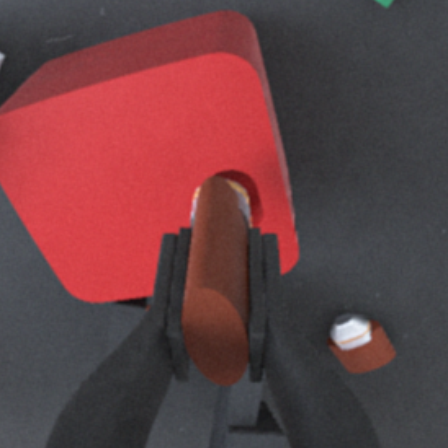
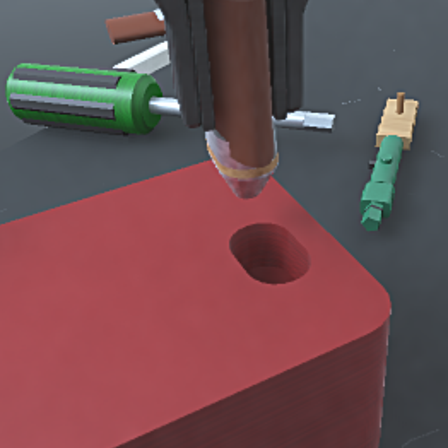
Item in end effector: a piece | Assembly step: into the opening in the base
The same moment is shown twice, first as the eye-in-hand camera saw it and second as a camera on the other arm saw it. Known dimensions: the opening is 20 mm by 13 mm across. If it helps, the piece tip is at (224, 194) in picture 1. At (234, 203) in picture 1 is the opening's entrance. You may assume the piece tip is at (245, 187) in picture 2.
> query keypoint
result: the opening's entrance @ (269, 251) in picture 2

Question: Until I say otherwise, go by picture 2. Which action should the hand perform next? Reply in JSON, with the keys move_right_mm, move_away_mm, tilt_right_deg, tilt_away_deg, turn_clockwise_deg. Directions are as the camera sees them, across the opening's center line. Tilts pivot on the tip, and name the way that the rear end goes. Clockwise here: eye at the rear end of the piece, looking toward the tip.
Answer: {"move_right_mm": 3.6, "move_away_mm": -8.9, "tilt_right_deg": 0, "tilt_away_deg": 0, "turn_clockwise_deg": -8}

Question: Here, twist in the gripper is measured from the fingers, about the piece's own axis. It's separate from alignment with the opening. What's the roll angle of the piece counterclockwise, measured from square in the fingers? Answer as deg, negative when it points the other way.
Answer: 6

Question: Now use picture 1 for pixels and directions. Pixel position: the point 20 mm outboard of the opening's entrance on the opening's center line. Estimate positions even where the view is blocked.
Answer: (233, 258)

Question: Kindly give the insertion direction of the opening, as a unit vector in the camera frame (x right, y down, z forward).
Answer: [0.01, -0.60, 0.80]

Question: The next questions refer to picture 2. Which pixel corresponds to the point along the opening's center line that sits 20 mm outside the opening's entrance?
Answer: (262, 164)

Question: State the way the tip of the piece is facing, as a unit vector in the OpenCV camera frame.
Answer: [0.06, 0.79, 0.62]

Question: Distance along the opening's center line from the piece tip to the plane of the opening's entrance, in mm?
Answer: 9.6 mm

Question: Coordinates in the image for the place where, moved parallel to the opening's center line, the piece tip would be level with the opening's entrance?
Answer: (248, 226)

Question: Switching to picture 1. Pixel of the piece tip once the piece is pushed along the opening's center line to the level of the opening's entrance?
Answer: (225, 171)

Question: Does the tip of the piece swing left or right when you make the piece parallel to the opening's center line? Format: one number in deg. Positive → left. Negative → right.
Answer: 0
